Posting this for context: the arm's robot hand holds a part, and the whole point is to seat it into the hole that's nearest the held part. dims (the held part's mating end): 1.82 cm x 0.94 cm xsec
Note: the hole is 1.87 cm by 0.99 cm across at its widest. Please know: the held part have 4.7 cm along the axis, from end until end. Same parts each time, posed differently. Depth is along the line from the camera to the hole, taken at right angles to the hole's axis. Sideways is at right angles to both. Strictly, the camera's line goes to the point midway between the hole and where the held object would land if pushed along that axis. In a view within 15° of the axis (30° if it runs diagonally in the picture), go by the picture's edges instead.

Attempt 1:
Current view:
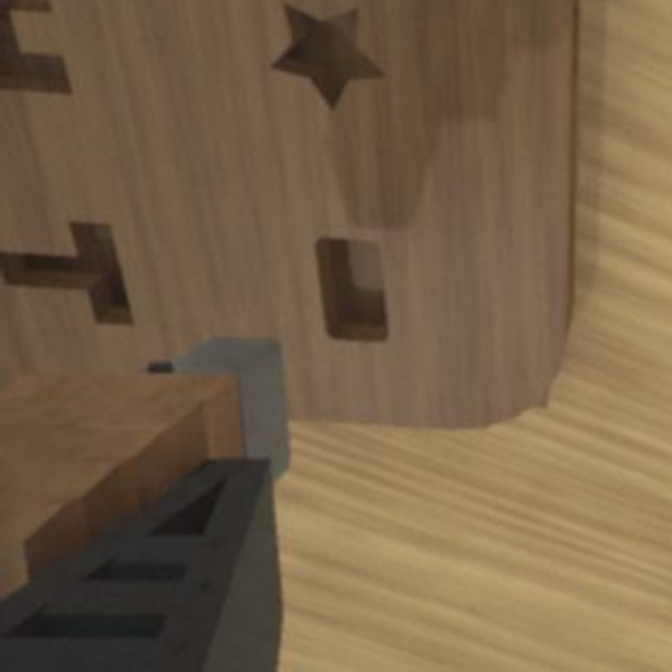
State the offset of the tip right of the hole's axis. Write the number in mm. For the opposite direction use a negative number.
-2.7
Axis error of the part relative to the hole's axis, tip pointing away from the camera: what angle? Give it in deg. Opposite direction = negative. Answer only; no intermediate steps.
13
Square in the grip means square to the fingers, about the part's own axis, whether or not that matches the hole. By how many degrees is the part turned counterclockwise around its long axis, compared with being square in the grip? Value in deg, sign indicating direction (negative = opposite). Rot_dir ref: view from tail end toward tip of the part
0
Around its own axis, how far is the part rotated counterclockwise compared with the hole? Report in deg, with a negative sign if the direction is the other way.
4
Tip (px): (251, 403)
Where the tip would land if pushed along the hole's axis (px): (332, 290)

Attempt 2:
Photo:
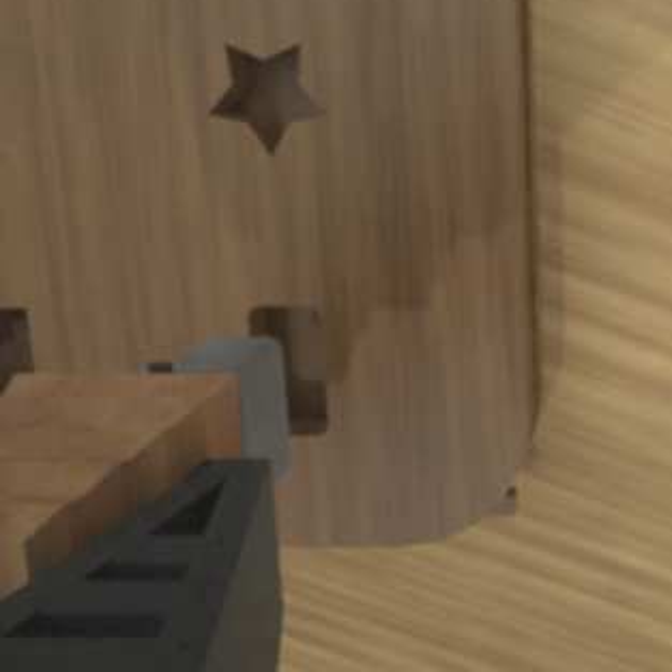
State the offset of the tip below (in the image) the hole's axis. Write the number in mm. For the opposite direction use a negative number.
0.0
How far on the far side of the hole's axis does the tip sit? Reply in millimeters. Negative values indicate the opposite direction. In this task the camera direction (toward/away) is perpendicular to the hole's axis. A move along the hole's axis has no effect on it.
0.0
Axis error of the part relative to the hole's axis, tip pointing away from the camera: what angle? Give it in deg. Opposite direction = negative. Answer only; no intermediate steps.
0
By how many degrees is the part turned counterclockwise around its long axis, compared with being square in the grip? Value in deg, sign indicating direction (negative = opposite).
0
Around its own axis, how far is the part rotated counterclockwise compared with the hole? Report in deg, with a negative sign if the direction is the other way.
0
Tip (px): (251, 403)
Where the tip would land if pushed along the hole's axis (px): (288, 371)

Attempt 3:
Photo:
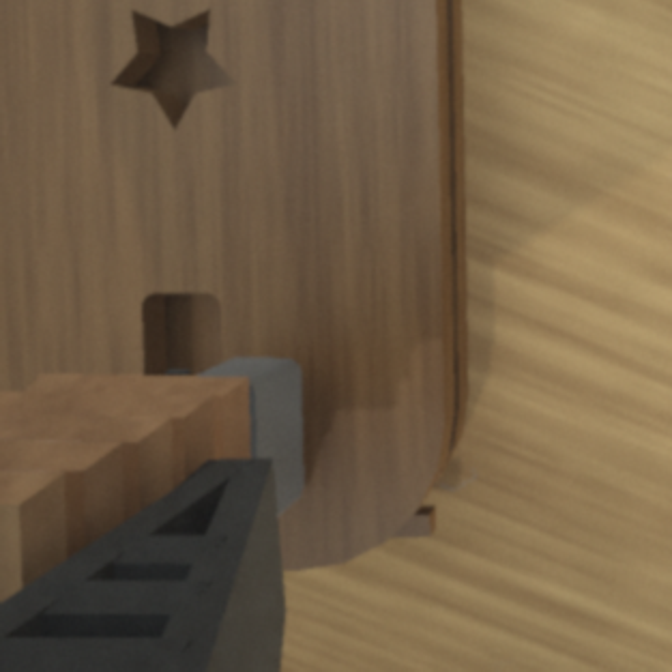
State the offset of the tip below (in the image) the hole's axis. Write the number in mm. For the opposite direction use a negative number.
12.0
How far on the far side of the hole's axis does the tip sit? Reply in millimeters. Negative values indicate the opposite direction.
-5.3
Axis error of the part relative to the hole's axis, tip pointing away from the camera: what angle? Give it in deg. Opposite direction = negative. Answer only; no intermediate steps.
-3
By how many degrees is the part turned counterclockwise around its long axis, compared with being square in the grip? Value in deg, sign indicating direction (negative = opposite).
0
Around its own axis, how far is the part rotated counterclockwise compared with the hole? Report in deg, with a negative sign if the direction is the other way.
0
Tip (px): (267, 427)
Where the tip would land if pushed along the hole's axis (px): (269, 426)

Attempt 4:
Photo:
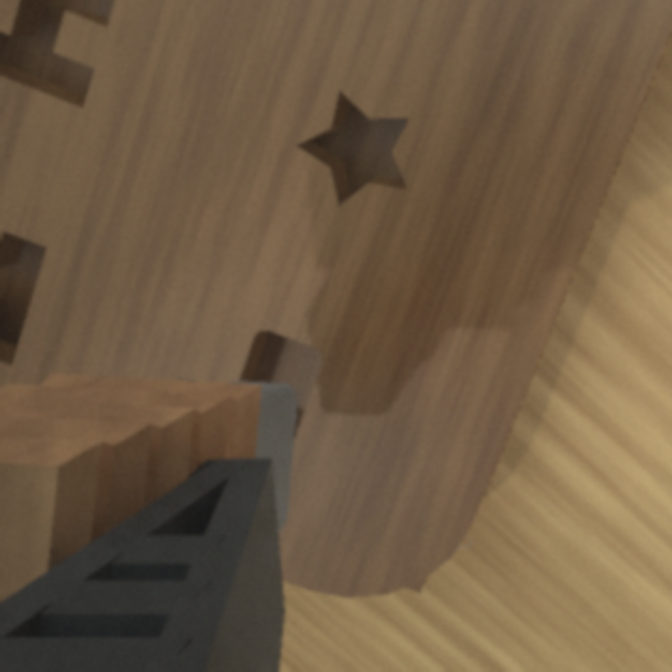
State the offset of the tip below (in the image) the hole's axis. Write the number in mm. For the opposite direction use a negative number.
4.2
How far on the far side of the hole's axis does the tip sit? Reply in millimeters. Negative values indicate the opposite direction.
-1.9
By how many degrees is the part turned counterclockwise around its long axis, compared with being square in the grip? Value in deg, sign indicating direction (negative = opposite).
-3
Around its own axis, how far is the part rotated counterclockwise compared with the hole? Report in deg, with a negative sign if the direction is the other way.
20
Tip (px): (257, 454)
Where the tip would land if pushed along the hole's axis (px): (302, 410)

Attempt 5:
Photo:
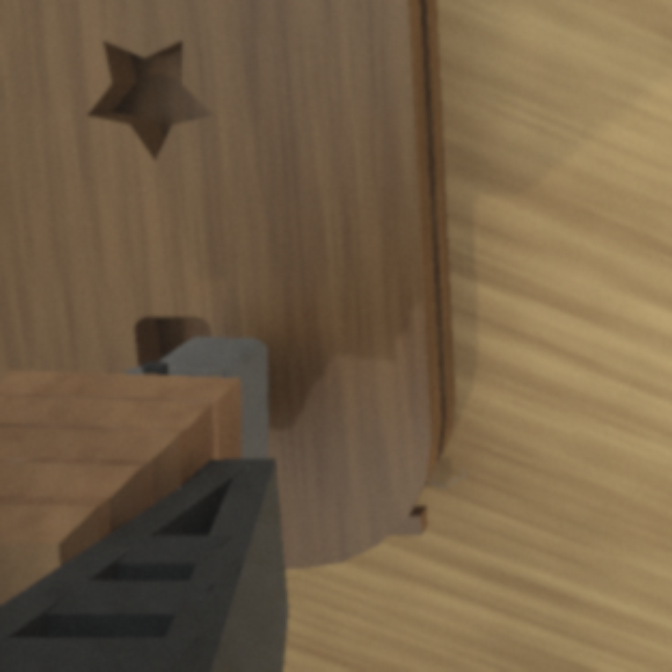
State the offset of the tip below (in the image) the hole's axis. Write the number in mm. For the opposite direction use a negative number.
5.9
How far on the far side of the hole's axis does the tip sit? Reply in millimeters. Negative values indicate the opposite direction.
-7.2
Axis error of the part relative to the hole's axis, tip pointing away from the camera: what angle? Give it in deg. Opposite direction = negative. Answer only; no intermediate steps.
3
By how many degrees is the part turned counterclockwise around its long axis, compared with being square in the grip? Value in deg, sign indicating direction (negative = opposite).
-4
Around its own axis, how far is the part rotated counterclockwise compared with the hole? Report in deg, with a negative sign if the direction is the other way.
-4
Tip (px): (230, 404)
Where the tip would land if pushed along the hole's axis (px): (249, 388)

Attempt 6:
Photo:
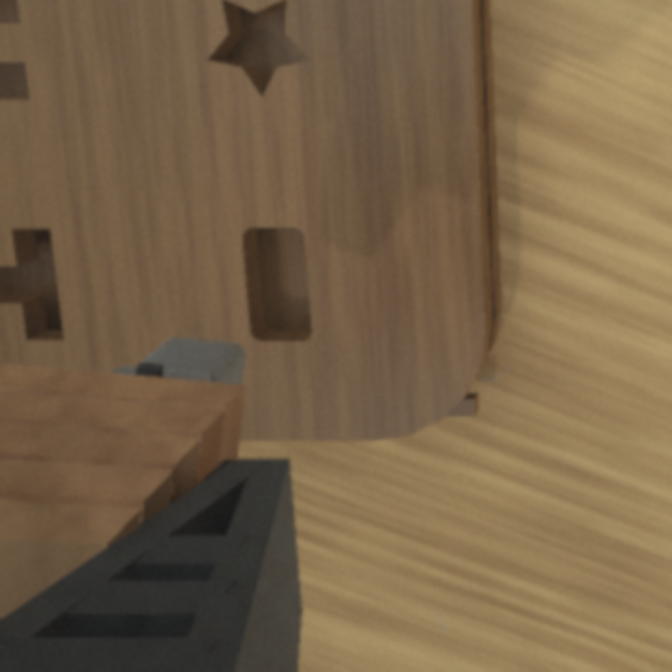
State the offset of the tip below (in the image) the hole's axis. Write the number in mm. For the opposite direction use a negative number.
7.9
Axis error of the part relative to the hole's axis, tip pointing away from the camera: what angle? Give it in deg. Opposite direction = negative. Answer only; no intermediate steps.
8
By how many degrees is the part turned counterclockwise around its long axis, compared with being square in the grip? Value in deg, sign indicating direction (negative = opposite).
-10
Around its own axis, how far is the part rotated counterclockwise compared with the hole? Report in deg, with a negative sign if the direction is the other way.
-10
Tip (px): (201, 407)
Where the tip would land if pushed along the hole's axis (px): (306, 325)

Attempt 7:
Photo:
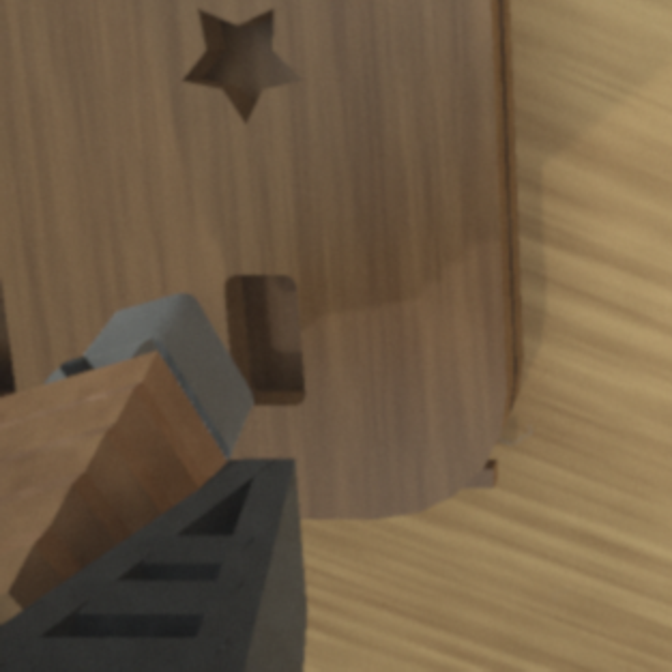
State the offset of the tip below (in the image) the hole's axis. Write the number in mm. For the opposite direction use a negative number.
-3.8
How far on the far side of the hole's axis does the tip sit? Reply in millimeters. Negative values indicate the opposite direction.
1.7
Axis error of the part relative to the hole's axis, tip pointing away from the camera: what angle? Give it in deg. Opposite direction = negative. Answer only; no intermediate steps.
1
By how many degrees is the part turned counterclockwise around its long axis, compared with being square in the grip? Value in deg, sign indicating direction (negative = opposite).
13
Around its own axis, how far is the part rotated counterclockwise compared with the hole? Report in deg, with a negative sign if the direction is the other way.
14
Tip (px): (188, 357)
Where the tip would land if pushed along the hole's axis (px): (238, 326)

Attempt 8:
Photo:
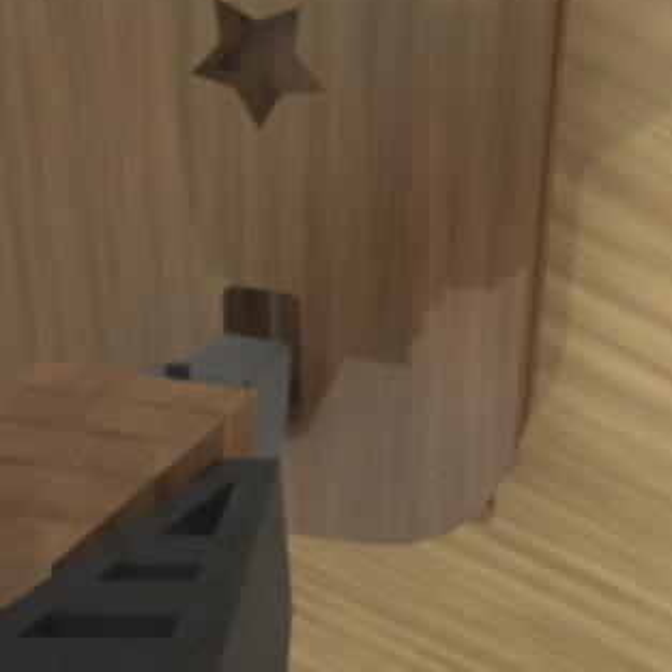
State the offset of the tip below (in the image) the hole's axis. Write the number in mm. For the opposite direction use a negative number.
3.3
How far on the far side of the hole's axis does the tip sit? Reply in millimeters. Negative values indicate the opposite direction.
4.2
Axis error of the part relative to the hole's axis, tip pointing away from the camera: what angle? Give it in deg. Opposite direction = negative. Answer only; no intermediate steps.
7
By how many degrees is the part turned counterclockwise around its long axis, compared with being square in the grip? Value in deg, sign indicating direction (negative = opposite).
-9
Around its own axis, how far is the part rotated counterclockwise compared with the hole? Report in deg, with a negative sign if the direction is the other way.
-1
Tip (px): (251, 403)
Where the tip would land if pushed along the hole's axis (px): (261, 393)
